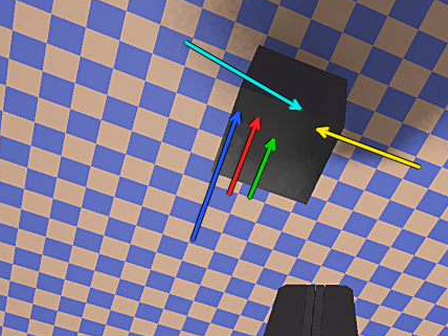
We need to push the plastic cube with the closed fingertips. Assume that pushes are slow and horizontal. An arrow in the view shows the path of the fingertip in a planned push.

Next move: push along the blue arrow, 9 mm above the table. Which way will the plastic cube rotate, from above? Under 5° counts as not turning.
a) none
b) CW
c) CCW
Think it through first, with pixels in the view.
The push goes from (192, 239) to (238, 113).
In the view, it goes mostly up.
The center of mass is at (282, 123). Projected to the push's height, it's at (284, 116).
The push's line passes left of the center of mass.
Pushing up, left of the center of mass, turns it clockwise.
Answer: b
